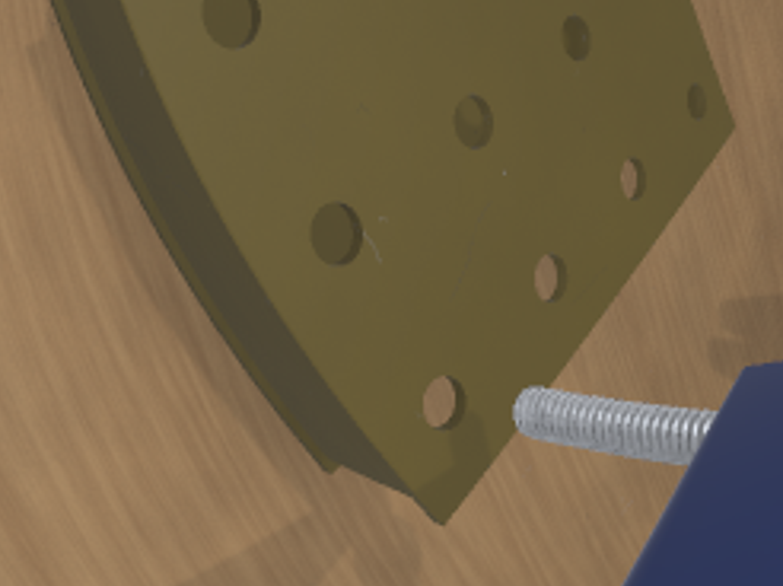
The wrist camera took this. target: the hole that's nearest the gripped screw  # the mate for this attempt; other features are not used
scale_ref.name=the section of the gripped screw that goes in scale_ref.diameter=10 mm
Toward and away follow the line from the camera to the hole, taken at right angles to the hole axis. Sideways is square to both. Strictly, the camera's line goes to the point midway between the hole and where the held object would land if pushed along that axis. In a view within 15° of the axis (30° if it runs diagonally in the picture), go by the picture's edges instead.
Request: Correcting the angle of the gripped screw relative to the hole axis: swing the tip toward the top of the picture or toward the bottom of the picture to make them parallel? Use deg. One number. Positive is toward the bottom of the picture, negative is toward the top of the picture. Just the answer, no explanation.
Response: -1.0

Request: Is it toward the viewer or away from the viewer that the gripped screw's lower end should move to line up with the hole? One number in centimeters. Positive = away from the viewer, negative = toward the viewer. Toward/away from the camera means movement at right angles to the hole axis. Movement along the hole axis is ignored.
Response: -0.28

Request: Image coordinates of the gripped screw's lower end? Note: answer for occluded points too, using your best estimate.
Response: (531, 411)

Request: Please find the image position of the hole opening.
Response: (445, 403)

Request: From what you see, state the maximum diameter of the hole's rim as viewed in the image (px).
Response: 55 px

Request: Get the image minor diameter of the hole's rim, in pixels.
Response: 43 px

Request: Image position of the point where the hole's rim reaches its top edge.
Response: (450, 376)

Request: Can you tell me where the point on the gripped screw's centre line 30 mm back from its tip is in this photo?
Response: (674, 435)

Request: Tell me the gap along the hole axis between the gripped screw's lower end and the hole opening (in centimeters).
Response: 1.90 cm

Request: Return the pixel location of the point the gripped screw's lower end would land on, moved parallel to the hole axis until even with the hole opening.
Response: (458, 392)

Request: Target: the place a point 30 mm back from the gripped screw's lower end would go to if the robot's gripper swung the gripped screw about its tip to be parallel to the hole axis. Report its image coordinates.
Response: (674, 438)
